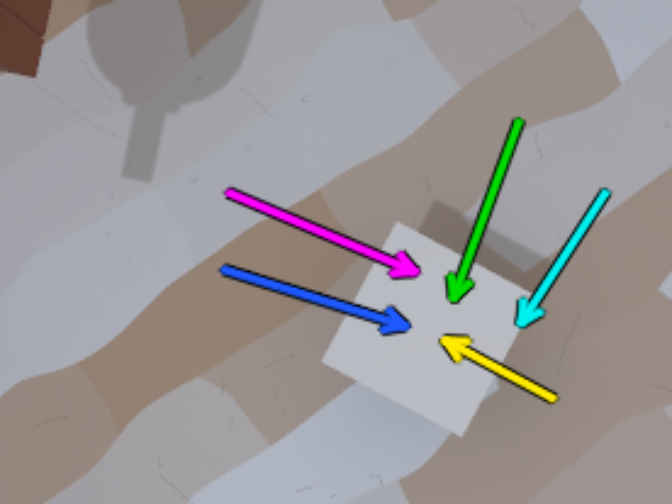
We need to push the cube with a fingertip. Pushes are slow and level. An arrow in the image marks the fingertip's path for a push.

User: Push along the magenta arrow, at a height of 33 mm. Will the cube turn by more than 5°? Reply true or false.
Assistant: true
